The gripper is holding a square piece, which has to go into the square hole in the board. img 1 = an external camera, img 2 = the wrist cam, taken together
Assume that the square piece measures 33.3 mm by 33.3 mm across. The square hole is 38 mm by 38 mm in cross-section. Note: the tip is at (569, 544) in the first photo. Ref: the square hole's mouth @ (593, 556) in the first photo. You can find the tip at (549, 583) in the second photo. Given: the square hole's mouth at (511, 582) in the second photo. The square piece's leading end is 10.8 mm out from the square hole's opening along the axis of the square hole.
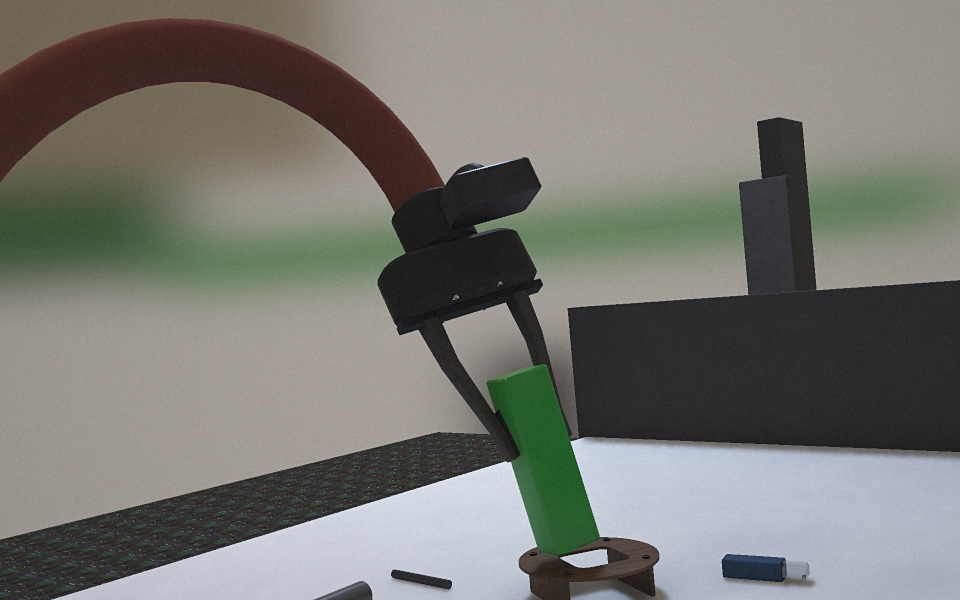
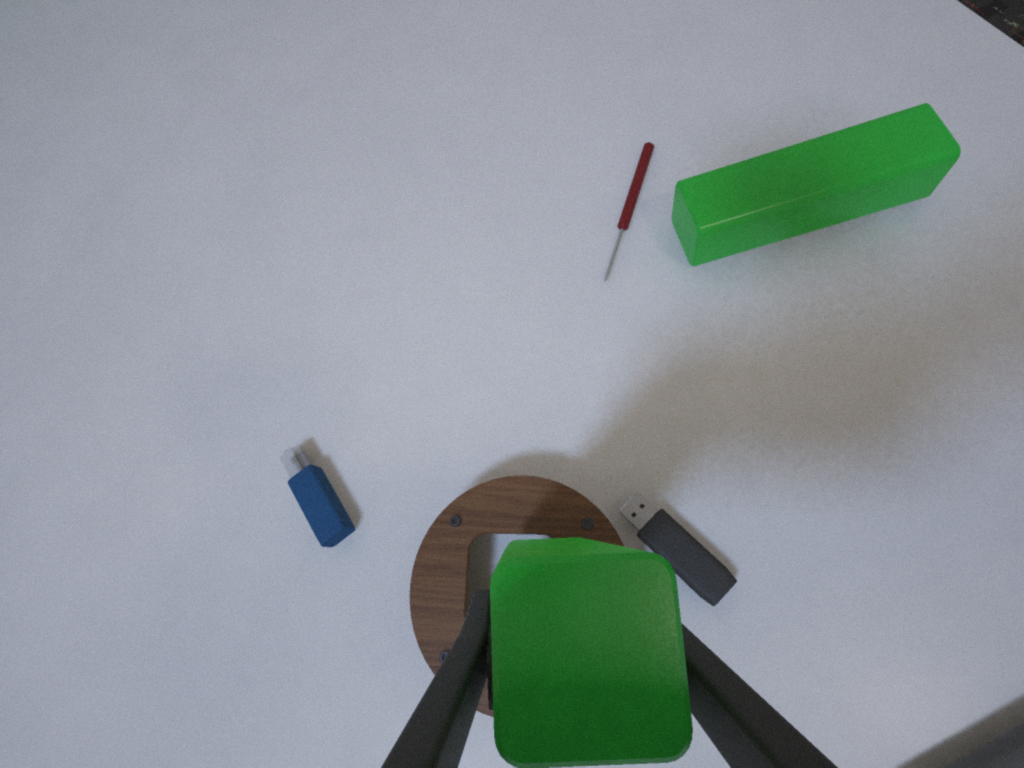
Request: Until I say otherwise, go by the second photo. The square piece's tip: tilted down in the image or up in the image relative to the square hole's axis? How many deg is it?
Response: Up, 5.7 deg

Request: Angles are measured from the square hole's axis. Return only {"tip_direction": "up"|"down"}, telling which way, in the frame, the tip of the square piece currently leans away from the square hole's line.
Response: {"tip_direction": "up"}

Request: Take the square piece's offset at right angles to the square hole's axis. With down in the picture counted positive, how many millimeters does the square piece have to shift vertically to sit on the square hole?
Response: -0.7 mm

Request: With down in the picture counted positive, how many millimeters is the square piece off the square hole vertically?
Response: 0.7 mm

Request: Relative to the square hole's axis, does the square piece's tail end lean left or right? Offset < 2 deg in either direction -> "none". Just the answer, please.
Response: Right

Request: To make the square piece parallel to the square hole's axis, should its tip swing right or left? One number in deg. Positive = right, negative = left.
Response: 10.8

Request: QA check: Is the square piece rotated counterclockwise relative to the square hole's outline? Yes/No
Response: Yes

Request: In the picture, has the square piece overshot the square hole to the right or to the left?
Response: It has overshot to the right.
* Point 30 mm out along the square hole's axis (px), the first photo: (589, 511)
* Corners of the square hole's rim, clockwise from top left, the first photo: (555, 555), (605, 545), (633, 558), (580, 568)
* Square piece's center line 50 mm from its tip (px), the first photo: (546, 471)
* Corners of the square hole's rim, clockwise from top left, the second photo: (469, 532), (559, 534), (558, 636), (463, 630)
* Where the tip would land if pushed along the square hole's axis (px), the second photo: (553, 583)
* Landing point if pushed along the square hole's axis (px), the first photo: (570, 561)

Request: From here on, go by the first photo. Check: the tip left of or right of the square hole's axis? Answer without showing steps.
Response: Left

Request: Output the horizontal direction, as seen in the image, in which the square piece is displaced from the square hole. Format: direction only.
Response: left
